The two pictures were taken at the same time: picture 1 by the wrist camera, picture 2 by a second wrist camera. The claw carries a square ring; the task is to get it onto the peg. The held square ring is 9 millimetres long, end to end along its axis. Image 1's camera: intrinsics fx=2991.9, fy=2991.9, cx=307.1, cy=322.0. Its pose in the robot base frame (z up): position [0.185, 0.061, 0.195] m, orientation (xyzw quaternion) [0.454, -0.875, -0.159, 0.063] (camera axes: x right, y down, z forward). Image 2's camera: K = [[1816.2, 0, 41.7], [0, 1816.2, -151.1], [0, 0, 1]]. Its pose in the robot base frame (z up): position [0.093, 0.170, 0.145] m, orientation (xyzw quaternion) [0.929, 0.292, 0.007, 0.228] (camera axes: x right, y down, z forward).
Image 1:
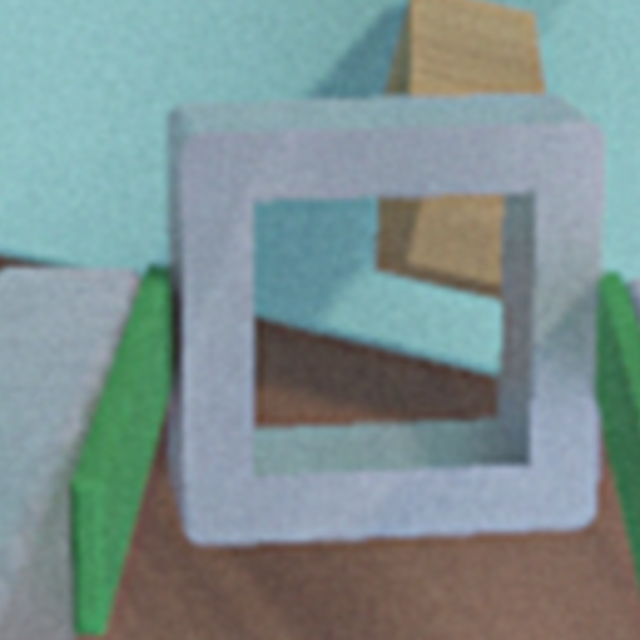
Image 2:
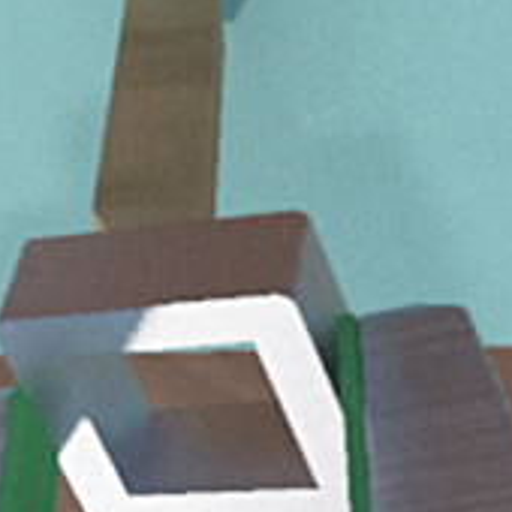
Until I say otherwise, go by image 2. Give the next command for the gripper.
Tilt the square ring's rear end 8 degrees right and 8 degrees toward the camera, pivoting on its leading end. Twist it 13 degrees clockwise, as seen from its rear end. Move the square ring 4.9 mm left and 2.7 mm away from the camera. Then slide it straight on.
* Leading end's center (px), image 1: x=368, y=295
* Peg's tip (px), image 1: x=465, y=228
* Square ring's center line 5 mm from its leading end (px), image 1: x=383, y=318
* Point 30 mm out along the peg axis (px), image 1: x=474, y=414
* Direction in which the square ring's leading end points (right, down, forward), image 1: [-0.14, -0.26, 0.96]
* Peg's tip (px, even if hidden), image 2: x=150, y=263
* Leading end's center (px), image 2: x=209, y=332
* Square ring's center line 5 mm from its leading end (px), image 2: x=197, y=384
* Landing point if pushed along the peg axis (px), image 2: x=214, y=243
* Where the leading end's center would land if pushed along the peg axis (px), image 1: x=371, y=236

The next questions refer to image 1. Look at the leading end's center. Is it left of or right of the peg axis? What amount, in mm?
Left, 5.6 mm

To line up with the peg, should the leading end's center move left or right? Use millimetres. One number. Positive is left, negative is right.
-5.6
